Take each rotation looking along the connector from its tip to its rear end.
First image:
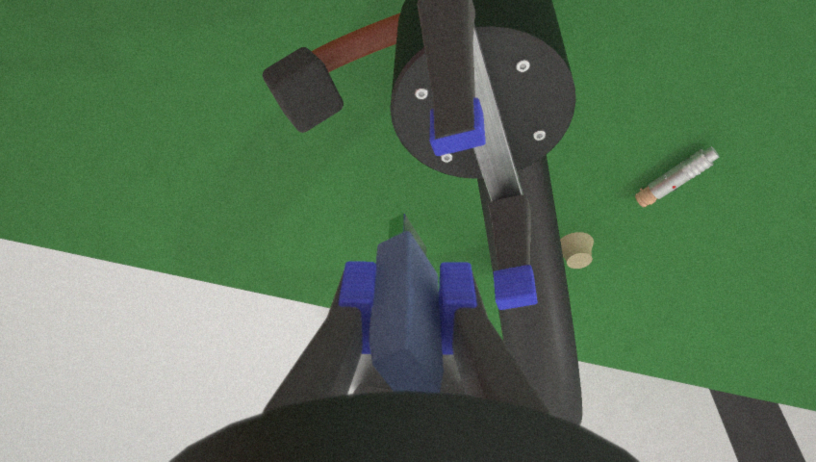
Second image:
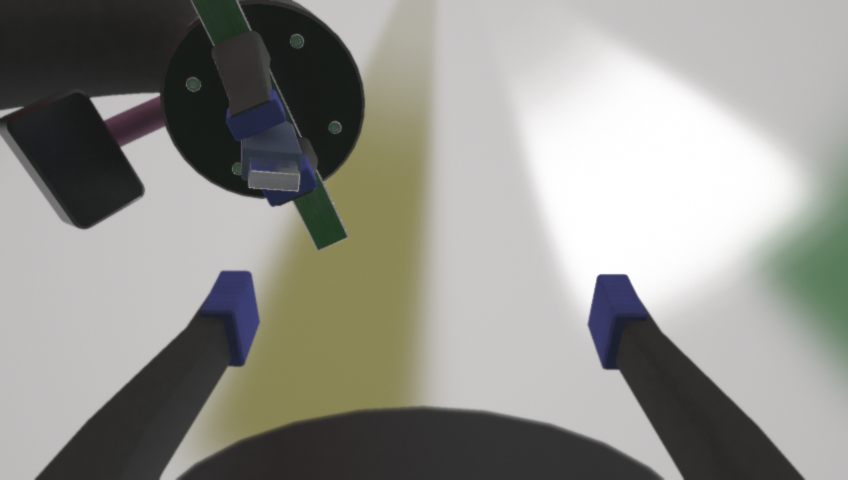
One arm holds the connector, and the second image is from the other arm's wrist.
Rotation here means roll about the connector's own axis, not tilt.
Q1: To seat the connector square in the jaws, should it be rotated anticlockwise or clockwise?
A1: anticlockwise

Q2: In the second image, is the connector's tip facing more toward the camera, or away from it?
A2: toward
